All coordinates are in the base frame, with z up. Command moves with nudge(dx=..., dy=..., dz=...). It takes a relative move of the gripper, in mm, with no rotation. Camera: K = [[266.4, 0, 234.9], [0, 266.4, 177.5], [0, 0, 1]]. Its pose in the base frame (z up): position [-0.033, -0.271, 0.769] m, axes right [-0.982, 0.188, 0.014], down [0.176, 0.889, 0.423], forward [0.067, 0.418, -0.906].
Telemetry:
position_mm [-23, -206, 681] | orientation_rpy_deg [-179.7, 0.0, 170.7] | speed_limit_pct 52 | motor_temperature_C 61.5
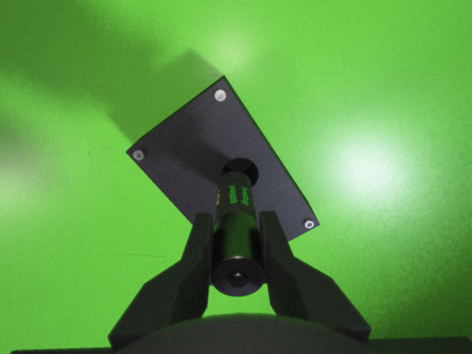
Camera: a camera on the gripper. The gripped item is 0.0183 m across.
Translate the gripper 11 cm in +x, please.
nudge(dx=110, dy=0, dz=0)
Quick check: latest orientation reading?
[-179.7, 0.0, 170.7]
